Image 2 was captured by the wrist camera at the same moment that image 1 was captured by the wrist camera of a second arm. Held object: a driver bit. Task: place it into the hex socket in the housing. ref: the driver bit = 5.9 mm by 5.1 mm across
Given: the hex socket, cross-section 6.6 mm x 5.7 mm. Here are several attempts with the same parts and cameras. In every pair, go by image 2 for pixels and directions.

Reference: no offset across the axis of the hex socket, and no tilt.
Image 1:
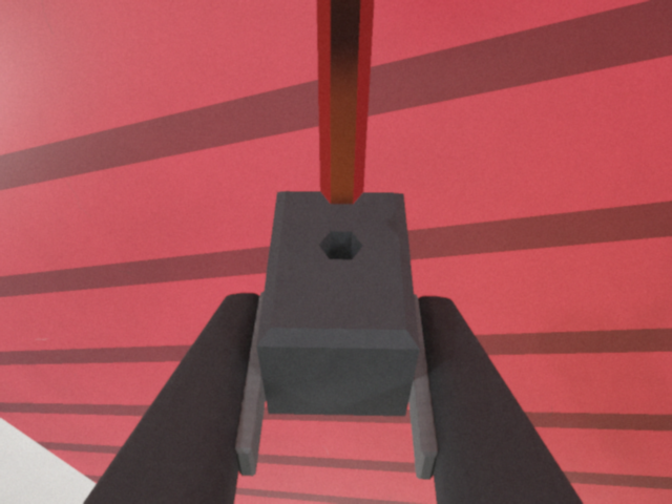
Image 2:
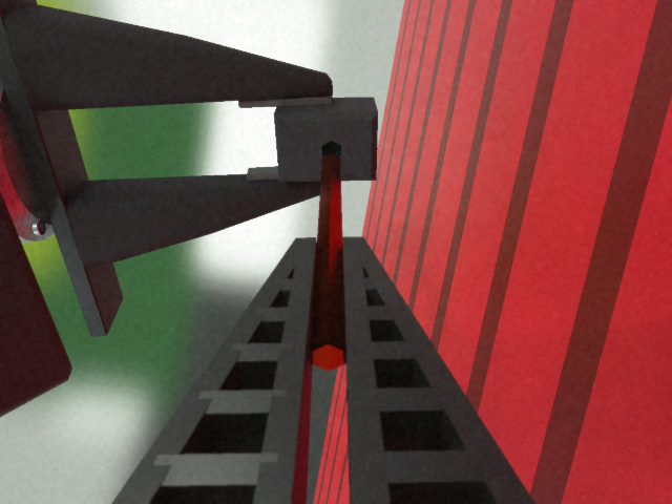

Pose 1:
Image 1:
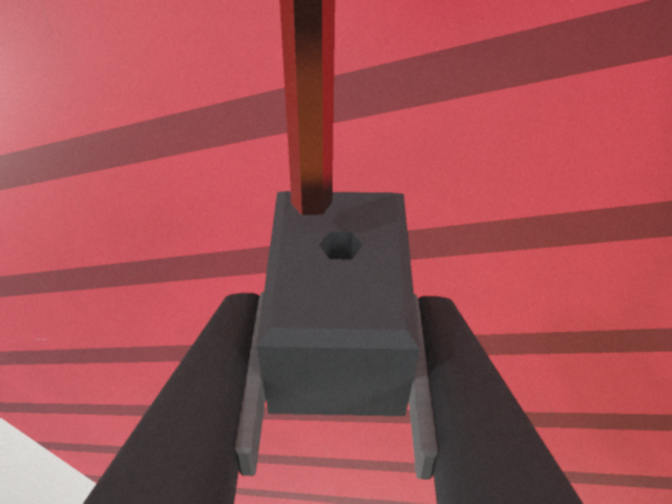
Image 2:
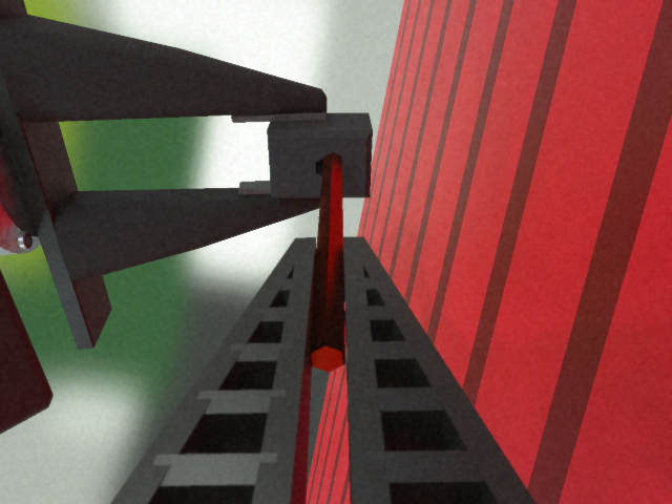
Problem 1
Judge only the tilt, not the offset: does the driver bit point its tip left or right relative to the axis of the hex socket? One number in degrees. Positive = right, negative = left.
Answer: 0
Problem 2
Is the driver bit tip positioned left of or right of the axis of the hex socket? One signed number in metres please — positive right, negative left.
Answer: +0.0022
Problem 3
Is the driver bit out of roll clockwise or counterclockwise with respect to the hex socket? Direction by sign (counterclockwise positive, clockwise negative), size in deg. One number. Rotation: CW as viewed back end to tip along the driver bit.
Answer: +4
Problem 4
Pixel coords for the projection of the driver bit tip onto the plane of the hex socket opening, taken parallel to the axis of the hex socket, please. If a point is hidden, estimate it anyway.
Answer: (333, 154)

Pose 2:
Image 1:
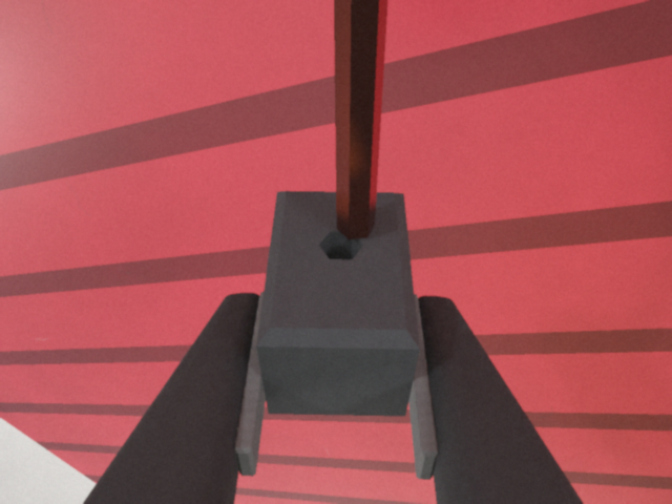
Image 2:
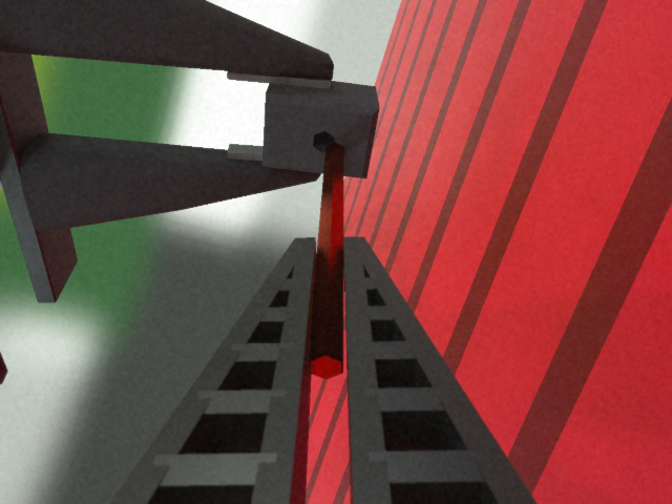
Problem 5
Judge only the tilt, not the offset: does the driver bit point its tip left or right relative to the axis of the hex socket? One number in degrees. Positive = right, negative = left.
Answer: 0
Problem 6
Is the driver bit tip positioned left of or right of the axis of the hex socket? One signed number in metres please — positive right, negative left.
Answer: +0.0032
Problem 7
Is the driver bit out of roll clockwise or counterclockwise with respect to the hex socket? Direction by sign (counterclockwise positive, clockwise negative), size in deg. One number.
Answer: +8
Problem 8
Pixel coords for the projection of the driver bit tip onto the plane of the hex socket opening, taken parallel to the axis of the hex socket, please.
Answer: (334, 150)
